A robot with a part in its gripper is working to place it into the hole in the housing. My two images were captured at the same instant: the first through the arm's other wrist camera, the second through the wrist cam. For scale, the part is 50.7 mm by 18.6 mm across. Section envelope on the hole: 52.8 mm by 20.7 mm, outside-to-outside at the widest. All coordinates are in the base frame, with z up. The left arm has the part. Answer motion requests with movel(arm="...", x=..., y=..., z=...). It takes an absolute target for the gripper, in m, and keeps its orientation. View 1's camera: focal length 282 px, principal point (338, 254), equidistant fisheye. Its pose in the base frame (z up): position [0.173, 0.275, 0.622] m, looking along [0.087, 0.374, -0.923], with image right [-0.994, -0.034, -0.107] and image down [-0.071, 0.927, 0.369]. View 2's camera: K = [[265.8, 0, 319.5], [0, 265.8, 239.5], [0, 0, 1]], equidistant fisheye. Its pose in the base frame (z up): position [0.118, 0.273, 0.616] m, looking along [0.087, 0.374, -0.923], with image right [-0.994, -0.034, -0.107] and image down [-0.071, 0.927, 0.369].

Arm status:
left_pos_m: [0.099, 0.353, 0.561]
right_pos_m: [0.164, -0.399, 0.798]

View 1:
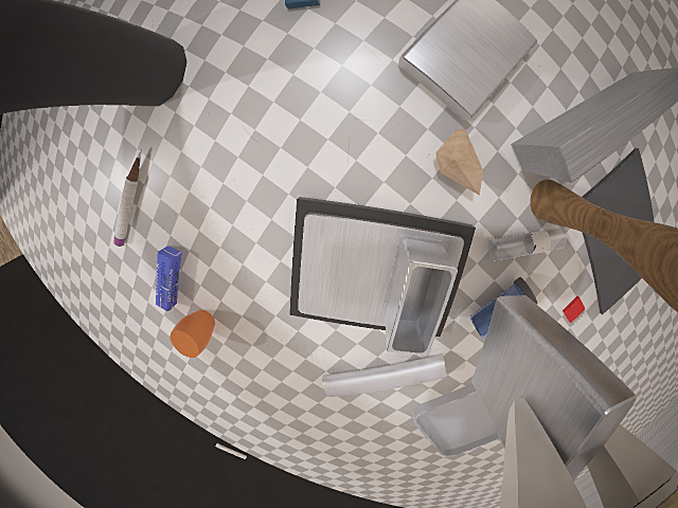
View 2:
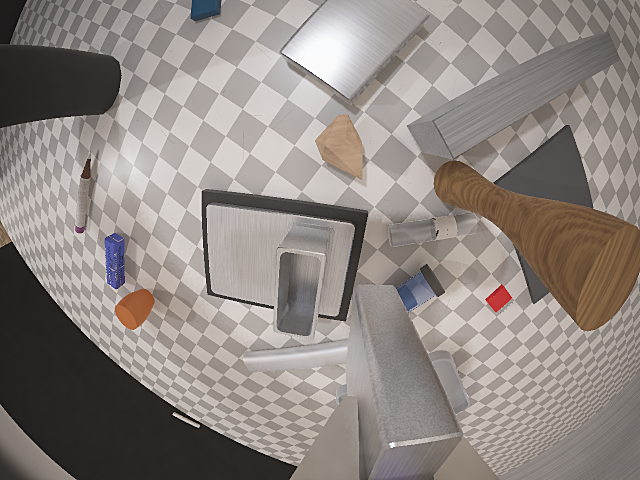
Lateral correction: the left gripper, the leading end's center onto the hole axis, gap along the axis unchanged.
movel(arm="left", x=0.137, y=0.352, z=0.561)

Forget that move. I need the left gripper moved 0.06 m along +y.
movel(arm="left", x=0.099, y=0.413, z=0.561)
